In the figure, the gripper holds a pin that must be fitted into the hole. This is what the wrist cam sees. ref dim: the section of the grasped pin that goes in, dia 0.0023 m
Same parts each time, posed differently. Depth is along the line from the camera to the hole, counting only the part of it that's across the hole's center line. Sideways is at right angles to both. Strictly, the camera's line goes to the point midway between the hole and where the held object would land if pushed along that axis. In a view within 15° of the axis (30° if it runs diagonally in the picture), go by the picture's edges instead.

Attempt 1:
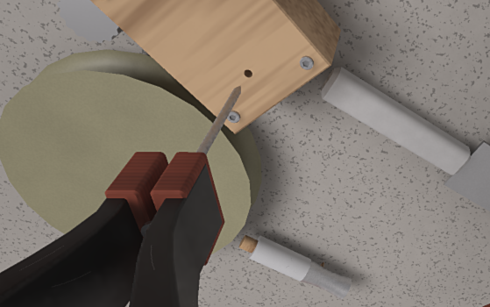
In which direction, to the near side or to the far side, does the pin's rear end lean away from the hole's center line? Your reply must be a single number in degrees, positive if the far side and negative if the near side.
0
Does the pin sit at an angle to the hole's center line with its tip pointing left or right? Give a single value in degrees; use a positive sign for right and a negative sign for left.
0
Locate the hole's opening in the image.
(248,73)
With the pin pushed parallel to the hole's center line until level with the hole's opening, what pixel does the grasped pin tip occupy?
(250,68)

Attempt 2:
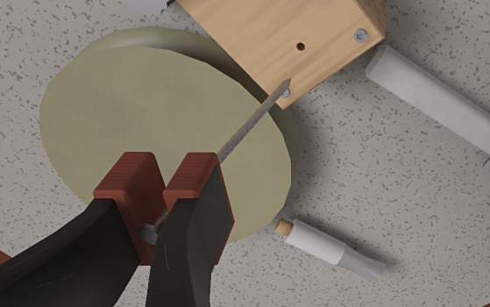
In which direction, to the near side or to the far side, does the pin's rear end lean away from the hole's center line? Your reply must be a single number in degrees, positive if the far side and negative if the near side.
11
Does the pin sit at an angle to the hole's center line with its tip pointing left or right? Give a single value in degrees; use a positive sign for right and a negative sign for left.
12
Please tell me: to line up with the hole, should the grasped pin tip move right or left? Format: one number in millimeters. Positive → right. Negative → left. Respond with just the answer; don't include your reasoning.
-1
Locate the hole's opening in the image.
(300,46)
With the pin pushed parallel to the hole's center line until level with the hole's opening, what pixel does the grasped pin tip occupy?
(300,54)

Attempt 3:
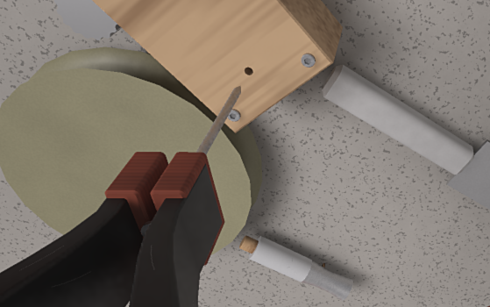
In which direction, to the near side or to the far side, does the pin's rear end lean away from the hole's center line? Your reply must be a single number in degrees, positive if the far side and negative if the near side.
0
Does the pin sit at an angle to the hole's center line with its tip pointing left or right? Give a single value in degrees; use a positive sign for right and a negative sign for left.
0
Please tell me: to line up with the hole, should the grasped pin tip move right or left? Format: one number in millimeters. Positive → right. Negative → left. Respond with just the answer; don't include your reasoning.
0
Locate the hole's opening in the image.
(248,71)
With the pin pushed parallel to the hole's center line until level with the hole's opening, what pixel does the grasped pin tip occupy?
(248,71)

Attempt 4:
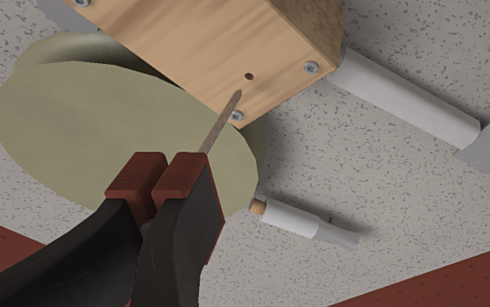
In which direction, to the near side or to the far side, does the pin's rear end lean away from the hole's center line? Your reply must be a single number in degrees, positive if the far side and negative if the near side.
-14
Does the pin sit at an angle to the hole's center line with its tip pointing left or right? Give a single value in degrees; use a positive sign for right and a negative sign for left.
6
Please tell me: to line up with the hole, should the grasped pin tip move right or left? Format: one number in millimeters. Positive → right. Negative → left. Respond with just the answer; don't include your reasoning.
1
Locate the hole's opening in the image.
(249,76)
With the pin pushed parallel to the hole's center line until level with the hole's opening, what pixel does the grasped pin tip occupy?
(243,82)

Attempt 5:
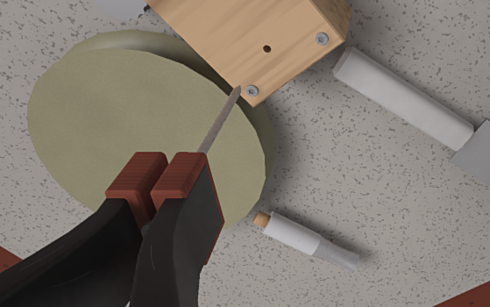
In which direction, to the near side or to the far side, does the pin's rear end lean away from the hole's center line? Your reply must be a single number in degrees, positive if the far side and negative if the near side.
0
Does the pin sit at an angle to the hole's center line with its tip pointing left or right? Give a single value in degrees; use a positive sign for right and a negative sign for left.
0
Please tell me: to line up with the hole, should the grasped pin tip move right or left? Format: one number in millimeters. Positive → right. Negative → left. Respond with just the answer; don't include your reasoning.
2
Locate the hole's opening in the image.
(267,49)
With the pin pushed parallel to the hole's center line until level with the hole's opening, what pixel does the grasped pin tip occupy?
(261,49)

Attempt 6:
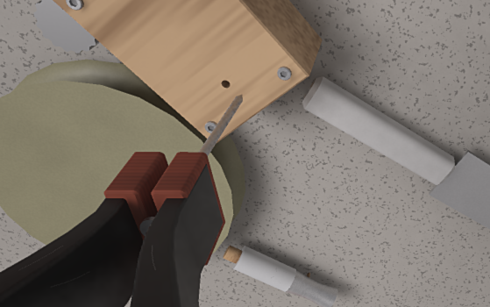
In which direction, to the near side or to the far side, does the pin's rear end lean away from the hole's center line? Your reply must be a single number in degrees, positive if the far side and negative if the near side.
-2
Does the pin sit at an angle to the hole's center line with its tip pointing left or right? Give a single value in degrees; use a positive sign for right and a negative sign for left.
2
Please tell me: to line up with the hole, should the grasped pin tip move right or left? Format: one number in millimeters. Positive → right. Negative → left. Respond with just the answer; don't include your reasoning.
-6
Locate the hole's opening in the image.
(225,84)
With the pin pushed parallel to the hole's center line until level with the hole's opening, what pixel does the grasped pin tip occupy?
(249,81)

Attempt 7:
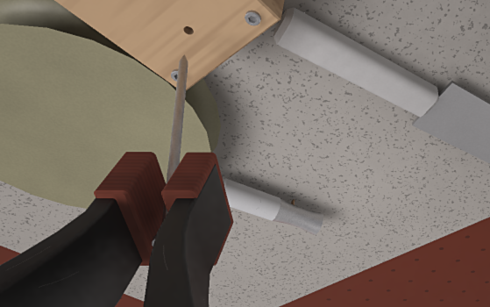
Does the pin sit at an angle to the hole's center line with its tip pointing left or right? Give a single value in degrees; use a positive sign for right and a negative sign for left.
-8
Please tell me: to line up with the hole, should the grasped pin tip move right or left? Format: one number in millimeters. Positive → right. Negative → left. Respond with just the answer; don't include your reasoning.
-1
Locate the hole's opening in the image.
(188,30)
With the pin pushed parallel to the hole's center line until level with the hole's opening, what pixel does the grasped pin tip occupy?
(191,37)

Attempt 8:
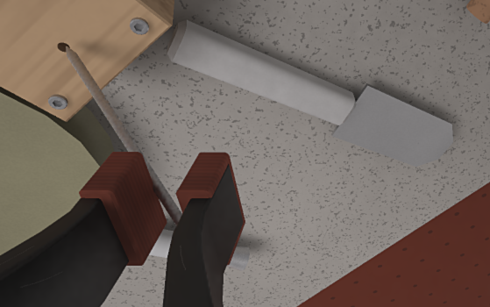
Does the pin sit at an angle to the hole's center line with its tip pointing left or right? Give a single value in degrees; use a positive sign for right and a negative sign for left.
-28
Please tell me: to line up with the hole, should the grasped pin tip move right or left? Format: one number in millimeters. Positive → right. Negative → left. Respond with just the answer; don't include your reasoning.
-1
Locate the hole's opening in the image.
(63,47)
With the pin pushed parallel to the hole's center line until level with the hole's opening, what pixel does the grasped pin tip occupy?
(68,42)
